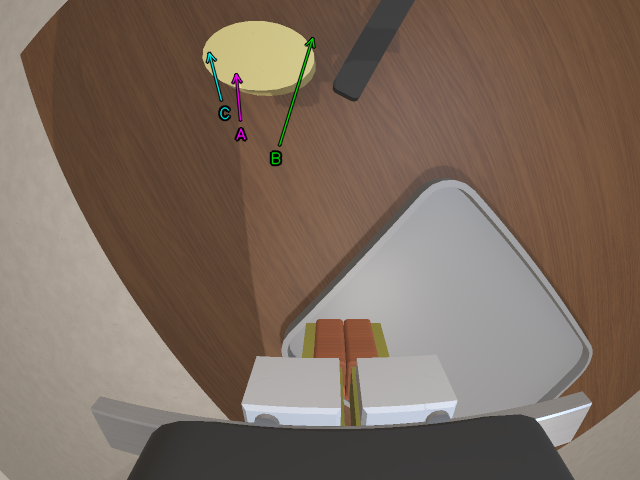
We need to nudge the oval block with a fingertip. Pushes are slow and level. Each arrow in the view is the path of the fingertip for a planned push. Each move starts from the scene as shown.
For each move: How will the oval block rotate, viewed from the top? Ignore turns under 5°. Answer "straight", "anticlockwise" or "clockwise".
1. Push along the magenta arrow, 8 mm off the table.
clockwise
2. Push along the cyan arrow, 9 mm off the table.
clockwise
